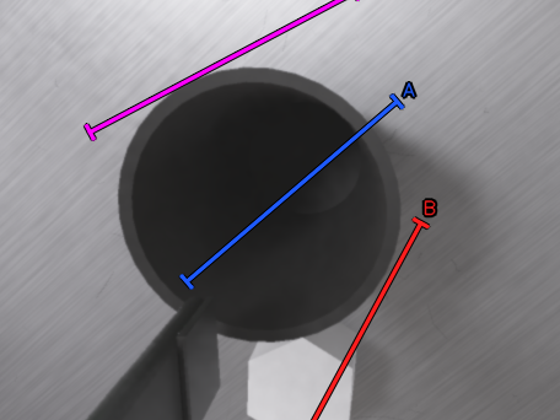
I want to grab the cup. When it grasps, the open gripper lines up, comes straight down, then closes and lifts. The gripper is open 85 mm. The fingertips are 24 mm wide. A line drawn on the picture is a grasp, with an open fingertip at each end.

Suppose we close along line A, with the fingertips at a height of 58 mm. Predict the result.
It's held firmly, and lifts cleanly.
